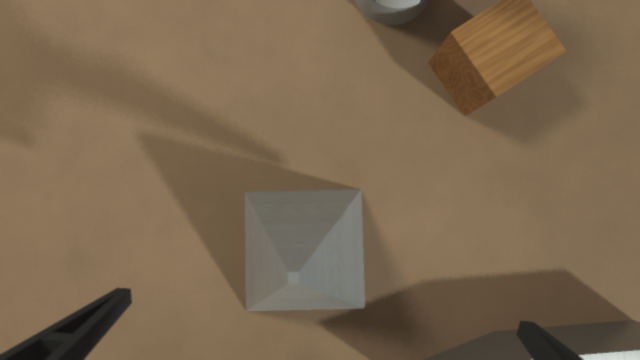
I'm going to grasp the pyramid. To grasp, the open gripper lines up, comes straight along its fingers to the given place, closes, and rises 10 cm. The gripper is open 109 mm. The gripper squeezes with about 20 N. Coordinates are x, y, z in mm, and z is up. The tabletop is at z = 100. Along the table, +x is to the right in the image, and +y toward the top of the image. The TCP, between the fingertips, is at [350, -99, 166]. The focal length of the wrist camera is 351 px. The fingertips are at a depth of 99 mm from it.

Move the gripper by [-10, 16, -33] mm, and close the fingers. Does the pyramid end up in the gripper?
Yes.
